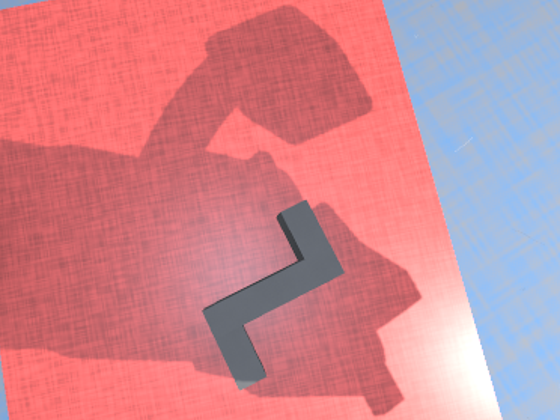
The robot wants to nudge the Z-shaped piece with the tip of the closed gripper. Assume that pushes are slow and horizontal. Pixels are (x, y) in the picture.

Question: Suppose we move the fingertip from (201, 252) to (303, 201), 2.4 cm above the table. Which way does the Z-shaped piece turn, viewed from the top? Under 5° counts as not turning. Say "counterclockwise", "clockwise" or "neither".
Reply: clockwise

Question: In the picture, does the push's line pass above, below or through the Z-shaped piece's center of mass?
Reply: Above it

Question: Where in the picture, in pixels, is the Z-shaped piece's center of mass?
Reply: (271, 291)

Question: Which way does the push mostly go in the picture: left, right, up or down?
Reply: right
